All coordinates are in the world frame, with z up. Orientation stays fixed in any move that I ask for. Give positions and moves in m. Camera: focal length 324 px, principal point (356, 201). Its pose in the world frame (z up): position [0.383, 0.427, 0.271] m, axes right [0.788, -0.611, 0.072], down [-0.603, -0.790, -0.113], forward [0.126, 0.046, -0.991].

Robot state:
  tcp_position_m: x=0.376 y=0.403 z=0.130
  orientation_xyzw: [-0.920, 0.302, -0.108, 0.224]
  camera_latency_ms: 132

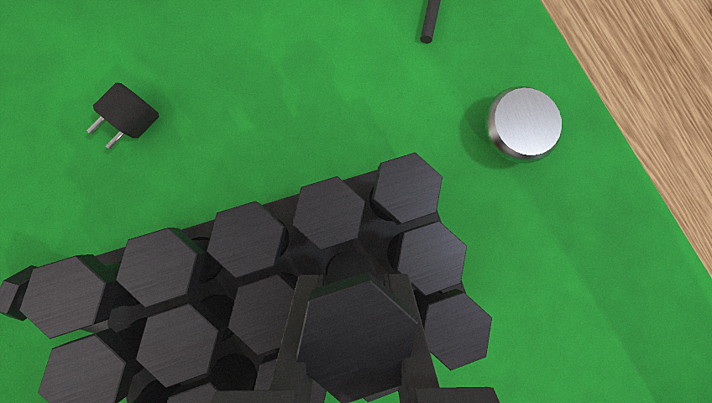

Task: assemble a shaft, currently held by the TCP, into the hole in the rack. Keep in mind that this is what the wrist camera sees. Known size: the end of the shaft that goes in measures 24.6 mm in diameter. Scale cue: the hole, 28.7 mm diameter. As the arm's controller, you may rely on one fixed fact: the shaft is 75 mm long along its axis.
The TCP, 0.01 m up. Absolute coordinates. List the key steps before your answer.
Now at x=0.376 y=0.403 z=0.130
Move by x=0.000 y=0.000 z=0.010
x: 0.376 + 0.000 = 0.376
y: 0.403 + 0.000 = 0.403
z: 0.130 + 0.010 = 0.140
=> x=0.376 y=0.403 z=0.140
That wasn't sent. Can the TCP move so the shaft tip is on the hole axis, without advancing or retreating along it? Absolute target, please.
x=0.373 y=0.400 z=0.130
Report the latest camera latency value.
132 ms
